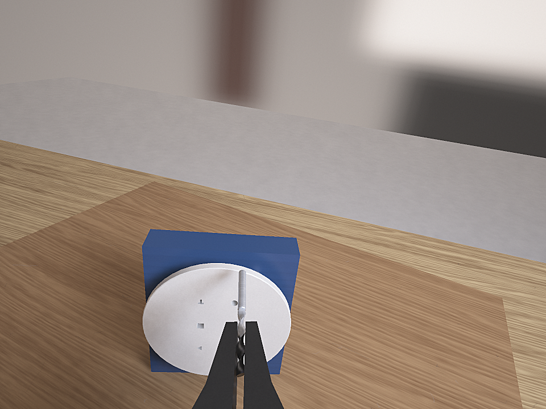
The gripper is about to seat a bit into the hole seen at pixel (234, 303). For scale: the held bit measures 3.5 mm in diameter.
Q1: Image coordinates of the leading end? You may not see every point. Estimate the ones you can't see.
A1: (242, 272)
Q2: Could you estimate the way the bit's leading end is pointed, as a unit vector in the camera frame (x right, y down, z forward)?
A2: [-0.07, -0.49, 0.87]
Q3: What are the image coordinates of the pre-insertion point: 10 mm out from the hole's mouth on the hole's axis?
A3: (233, 317)
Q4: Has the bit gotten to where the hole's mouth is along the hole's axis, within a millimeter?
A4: no
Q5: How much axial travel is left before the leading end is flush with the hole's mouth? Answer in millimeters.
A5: 7 mm
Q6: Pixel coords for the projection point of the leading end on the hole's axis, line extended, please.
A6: (233, 312)
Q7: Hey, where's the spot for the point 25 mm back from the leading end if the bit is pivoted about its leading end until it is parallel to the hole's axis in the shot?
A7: (241, 310)
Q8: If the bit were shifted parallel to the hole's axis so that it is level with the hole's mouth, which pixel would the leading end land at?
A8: (242, 263)
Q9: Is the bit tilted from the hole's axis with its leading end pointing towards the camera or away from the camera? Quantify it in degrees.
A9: 2° towards
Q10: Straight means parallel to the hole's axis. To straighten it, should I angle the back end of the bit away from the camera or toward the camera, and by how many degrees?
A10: Toward the camera, 2 degrees
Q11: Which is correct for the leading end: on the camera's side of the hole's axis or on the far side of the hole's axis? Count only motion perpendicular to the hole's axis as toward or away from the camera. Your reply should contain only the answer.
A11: camera's side
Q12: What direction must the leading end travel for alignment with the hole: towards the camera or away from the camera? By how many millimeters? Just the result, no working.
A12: 26 mm away
